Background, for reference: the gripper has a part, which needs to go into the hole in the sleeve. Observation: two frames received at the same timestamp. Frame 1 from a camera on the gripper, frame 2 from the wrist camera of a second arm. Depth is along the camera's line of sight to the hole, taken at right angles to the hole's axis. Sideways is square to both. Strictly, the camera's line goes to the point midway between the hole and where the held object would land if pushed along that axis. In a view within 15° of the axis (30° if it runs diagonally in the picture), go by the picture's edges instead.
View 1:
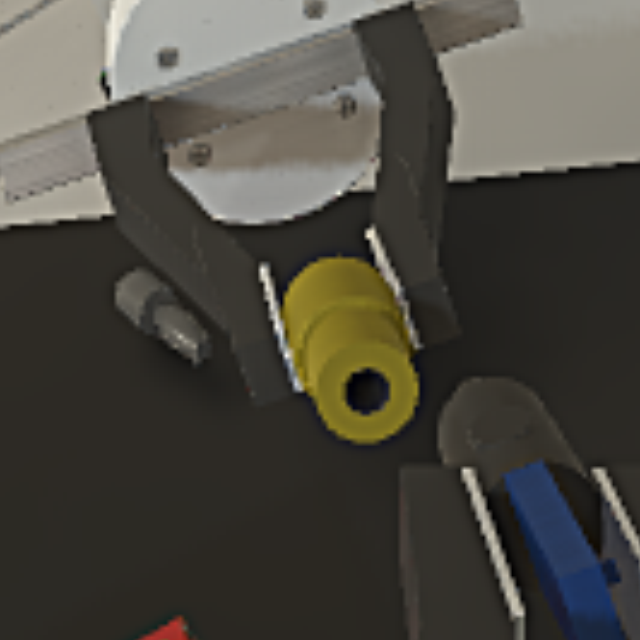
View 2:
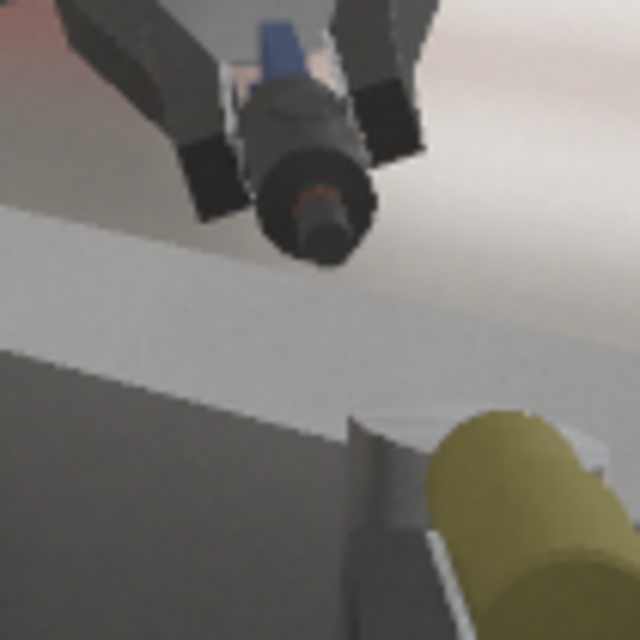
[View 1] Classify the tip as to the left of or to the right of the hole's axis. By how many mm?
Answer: right, 12.1 mm

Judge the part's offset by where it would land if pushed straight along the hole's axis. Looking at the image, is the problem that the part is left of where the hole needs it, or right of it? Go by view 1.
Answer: It's right of it.

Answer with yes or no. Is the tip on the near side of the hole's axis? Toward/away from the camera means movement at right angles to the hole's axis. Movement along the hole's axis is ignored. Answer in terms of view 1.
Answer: yes

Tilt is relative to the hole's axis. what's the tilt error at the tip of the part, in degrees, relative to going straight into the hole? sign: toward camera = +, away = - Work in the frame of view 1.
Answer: -4°

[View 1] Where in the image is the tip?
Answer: (475, 399)

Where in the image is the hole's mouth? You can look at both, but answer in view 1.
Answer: (366, 391)

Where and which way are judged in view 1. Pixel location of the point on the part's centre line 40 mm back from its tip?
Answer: (579, 596)

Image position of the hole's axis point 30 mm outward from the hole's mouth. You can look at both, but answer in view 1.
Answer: (413, 524)

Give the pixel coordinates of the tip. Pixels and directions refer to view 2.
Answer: (328, 245)

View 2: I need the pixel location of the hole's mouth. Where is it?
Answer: (504, 488)

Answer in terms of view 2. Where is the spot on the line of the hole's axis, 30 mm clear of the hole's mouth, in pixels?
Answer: (437, 328)

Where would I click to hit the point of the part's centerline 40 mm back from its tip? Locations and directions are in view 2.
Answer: (280, 85)

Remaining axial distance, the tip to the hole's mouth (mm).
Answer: 27.2 mm

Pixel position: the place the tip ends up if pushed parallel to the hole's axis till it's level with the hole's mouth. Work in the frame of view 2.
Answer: (371, 376)

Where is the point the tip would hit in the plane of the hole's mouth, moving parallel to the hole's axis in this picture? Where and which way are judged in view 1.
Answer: (425, 295)

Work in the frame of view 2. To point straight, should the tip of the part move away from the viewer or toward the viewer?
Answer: toward
